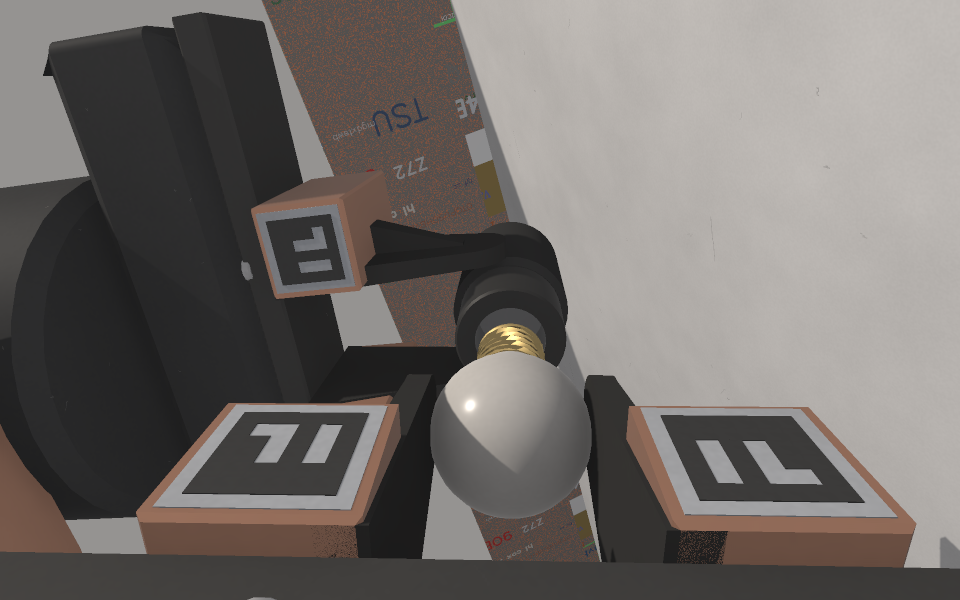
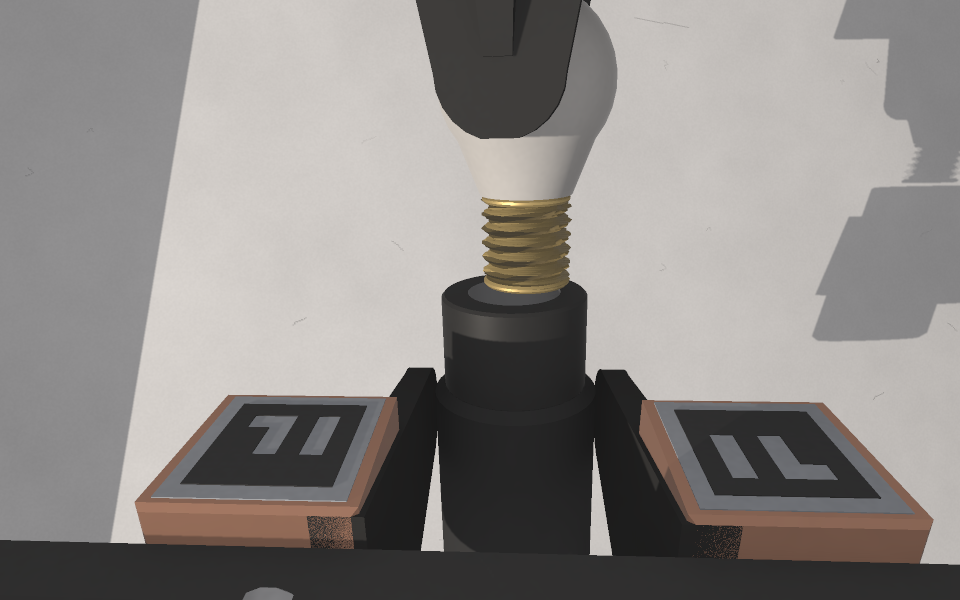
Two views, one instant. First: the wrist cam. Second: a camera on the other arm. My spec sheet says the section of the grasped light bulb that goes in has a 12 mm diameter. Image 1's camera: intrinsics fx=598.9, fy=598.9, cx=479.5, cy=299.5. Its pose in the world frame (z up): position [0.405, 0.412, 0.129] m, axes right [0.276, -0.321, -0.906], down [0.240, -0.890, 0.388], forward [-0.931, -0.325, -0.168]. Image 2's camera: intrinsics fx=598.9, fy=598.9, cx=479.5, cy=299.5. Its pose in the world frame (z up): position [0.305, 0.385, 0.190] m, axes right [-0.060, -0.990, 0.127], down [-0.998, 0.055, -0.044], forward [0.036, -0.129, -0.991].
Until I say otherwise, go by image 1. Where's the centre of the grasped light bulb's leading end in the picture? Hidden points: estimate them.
(510, 352)

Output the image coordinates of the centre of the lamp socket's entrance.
(510, 341)

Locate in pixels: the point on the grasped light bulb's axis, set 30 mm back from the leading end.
(510, 451)

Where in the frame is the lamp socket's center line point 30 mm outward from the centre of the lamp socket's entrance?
(509, 434)

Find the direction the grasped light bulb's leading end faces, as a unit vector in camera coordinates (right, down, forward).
[0.05, -0.35, 0.94]

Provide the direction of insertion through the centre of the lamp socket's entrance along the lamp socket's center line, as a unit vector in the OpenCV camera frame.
[0.05, -0.35, 0.94]

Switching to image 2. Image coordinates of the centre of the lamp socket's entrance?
(513, 291)

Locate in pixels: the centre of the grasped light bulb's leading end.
(526, 282)

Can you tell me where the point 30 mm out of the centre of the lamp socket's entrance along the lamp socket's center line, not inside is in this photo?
(511, 56)

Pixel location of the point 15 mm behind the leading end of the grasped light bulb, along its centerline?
(526, 170)

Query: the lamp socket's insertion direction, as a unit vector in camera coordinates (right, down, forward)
[0.03, 0.95, 0.30]

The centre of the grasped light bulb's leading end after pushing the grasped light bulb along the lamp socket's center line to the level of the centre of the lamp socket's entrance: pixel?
(526, 291)

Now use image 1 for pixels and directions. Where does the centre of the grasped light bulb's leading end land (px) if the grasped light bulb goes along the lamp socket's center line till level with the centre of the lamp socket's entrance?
(510, 349)

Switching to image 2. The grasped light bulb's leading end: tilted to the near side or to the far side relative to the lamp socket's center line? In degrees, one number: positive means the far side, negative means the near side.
0

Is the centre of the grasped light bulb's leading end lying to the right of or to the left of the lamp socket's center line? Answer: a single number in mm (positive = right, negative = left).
1.7
